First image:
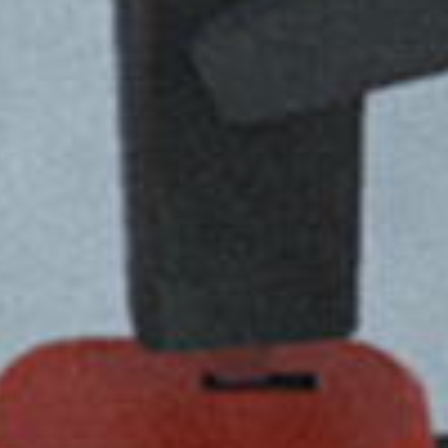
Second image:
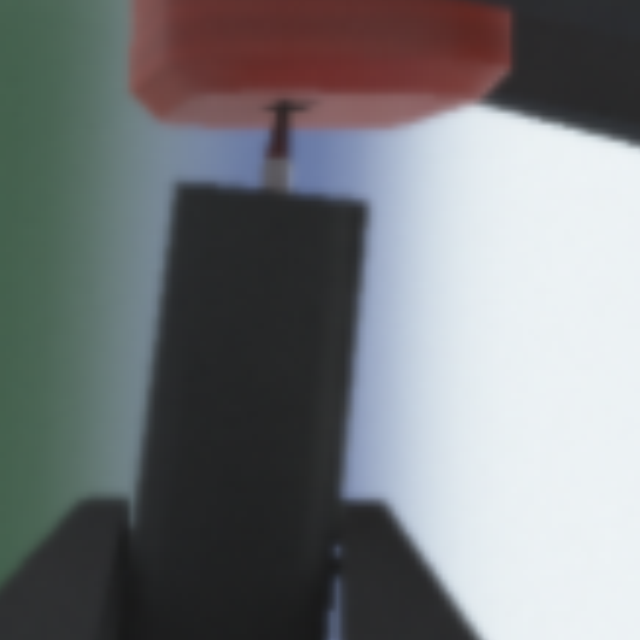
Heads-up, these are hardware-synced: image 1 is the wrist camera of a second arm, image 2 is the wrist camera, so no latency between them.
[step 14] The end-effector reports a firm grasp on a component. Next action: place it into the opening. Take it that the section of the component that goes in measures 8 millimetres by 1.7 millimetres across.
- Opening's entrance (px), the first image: (260, 381)
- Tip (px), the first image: (241, 378)
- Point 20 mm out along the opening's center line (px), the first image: (259, 148)
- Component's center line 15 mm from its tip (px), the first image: (239, 197)
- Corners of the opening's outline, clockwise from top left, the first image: (202, 372), (319, 371), (320, 391), (201, 391)
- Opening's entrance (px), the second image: (289, 107)
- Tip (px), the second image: (283, 112)
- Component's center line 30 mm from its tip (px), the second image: (232, 583)
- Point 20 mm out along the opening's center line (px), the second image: (287, 424)
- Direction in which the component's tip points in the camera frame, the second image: [0.11, -0.99, 0.09]
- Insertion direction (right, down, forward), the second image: [0.01, -1.00, 0.07]
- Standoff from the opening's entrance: 0 mm
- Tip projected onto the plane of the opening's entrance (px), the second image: (283, 109)
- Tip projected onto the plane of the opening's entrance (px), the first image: (241, 381)

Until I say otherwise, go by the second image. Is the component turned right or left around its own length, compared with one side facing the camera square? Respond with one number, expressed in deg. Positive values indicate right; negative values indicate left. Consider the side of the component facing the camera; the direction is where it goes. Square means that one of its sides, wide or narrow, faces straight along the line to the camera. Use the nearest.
-2

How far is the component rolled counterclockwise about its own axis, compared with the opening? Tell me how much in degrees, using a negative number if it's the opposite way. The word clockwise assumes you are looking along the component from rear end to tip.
10

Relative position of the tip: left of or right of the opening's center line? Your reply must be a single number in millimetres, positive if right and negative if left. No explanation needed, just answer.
0

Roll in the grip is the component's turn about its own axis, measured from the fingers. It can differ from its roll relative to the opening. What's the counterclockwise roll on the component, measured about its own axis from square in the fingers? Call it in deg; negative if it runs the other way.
0

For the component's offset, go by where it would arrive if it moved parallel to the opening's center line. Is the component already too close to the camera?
No

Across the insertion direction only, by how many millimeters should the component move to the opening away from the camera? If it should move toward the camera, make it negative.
-1 mm

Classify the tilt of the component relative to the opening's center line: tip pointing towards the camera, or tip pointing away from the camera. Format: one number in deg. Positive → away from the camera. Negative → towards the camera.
1

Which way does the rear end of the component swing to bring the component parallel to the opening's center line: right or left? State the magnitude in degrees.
Right, 6 degrees

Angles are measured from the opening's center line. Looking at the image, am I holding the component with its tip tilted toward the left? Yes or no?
No
